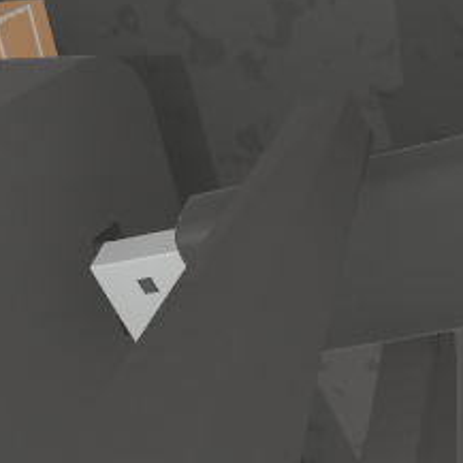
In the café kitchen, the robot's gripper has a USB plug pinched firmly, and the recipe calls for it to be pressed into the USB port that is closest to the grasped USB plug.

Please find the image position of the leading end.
[122, 298]

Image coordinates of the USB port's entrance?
[121, 279]

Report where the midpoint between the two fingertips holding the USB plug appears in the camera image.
[384, 220]

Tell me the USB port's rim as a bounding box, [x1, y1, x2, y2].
[90, 219, 150, 338]

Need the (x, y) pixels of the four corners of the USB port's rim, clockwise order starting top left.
[90, 241], [118, 219], [150, 314], [125, 338]

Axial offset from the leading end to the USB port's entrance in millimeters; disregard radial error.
4 mm

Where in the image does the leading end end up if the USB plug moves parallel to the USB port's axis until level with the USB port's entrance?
[95, 294]

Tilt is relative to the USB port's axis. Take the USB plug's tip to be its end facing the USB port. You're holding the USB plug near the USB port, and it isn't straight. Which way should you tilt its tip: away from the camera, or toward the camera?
away

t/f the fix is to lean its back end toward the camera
true

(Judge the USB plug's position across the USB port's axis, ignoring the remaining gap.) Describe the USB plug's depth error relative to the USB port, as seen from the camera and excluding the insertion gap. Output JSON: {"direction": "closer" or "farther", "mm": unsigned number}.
{"direction": "closer", "mm": 4}

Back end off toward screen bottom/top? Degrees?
Toward screen top, 14°

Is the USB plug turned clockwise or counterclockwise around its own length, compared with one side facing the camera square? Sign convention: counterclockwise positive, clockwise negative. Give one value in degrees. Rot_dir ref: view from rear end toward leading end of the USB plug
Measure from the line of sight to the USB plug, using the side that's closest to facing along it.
35

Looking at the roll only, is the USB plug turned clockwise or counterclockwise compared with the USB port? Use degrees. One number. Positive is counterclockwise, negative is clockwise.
8

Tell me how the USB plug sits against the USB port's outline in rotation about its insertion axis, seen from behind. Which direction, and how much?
Counterclockwise, 8 degrees

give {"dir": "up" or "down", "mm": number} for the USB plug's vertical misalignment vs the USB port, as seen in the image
{"dir": "down", "mm": 2}

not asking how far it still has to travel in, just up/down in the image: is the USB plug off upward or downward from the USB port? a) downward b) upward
a

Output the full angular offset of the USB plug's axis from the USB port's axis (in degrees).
16°
